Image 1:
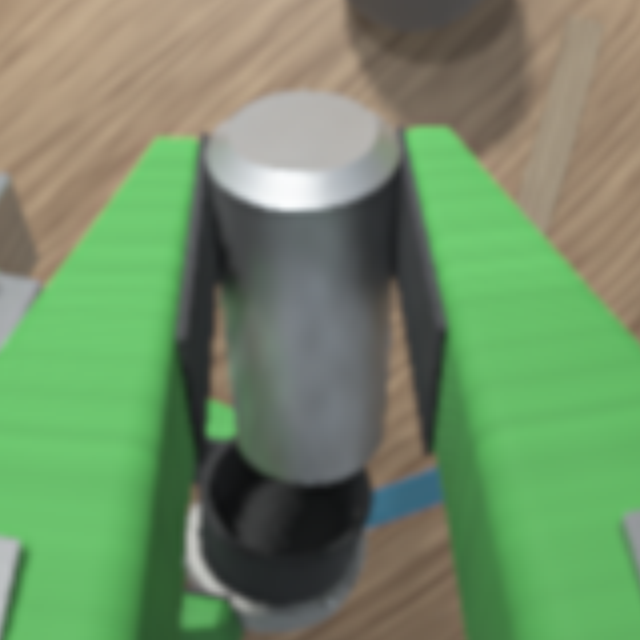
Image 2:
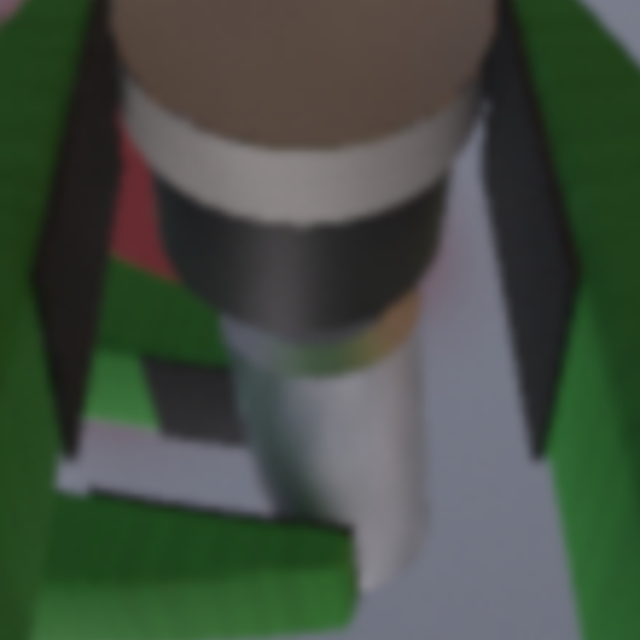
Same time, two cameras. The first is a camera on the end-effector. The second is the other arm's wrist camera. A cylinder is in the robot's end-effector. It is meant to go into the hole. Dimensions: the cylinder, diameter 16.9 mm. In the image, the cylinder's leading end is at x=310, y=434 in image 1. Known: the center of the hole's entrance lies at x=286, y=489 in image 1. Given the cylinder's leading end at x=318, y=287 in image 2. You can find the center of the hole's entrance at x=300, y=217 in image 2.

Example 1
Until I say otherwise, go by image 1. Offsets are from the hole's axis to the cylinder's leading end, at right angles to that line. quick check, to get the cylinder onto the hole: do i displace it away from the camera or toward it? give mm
toward the camera, 1.5 mm
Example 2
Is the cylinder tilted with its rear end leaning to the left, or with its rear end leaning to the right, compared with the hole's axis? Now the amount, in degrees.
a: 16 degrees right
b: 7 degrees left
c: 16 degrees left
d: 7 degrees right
b
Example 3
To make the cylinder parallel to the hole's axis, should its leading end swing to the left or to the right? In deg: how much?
7 degrees left
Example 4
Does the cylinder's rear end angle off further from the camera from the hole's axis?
yes
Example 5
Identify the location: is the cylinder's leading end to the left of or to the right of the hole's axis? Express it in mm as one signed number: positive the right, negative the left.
1.6
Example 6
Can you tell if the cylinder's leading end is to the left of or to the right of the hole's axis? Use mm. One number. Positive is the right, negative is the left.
1.6
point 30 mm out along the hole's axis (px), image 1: x=310, y=360
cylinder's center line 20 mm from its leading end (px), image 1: x=307, y=320
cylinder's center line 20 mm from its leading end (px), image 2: x=334, y=416
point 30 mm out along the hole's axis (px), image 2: x=298, y=396
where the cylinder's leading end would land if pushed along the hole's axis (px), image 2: x=321, y=202
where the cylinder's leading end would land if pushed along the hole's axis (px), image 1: x=300, y=481
